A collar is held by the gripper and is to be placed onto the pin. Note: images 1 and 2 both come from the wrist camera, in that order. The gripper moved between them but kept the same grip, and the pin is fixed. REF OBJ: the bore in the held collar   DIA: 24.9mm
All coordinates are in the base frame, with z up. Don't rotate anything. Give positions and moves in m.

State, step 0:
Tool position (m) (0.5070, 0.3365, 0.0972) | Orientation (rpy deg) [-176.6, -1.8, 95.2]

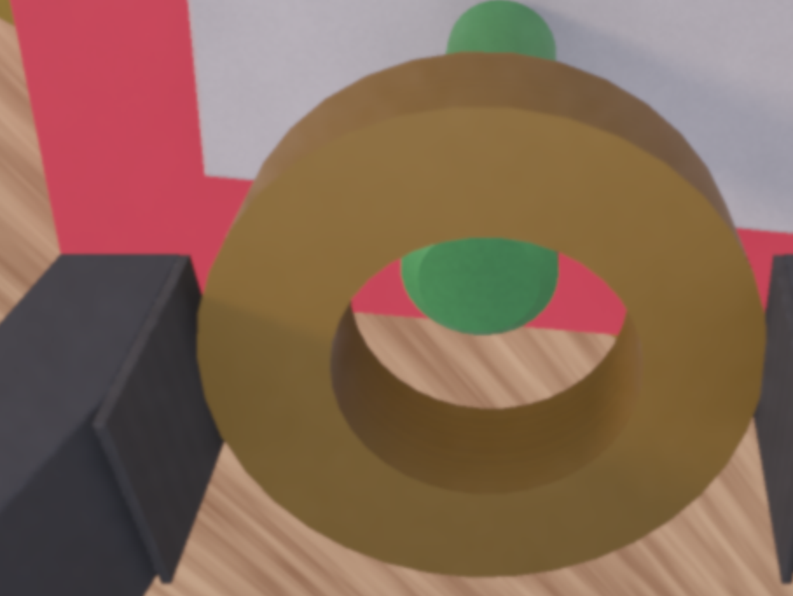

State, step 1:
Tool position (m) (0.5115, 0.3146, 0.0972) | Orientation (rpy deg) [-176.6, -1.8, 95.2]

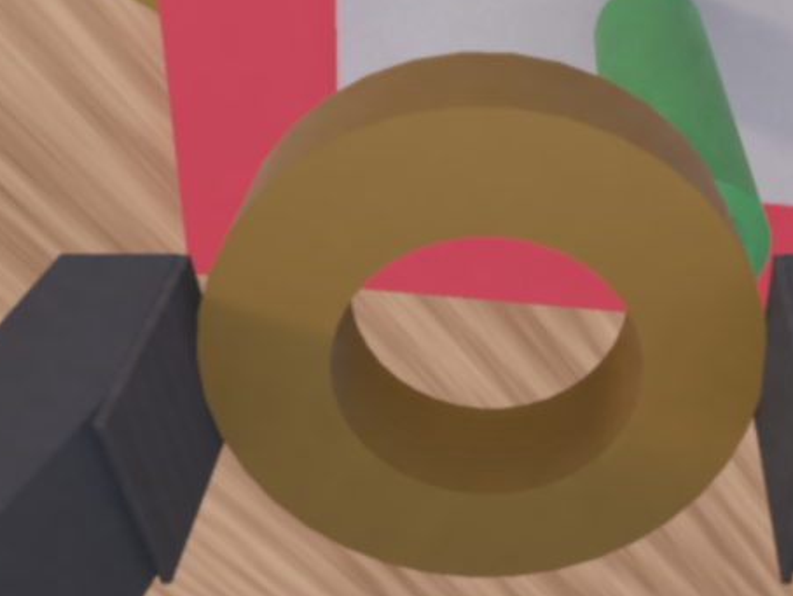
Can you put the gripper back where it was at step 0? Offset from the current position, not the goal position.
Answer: (-0.0045, 0.0219, 0.0000)
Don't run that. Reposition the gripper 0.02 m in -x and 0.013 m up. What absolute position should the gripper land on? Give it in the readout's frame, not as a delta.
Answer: (0.4915, 0.3146, 0.1102)
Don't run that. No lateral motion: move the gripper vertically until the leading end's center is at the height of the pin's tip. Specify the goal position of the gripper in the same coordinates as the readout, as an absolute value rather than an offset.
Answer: (0.5115, 0.3146, 0.0842)
